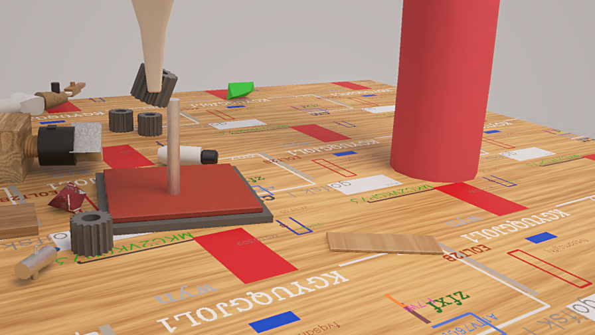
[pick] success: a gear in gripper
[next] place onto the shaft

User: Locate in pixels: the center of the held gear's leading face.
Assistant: (148, 99)
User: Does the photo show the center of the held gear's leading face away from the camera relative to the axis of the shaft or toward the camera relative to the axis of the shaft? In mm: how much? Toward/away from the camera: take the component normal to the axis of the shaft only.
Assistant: Can't tell exactly from this view: probably between 31 mm toward and 17 mm toward. I'd look again from closer, or from another side.
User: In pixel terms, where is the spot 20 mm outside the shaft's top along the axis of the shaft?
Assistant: (173, 69)
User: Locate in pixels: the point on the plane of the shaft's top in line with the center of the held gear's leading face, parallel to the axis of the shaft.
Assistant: (148, 107)
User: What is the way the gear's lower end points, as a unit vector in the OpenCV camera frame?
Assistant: [-0.41, 0.88, 0.25]
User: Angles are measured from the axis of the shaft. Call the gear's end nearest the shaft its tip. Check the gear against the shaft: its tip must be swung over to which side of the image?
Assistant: Right
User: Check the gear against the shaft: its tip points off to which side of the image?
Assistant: Left
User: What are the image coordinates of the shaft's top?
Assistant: (173, 99)
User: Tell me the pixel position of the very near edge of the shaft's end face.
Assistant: (173, 100)
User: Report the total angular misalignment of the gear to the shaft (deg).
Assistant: 20.8
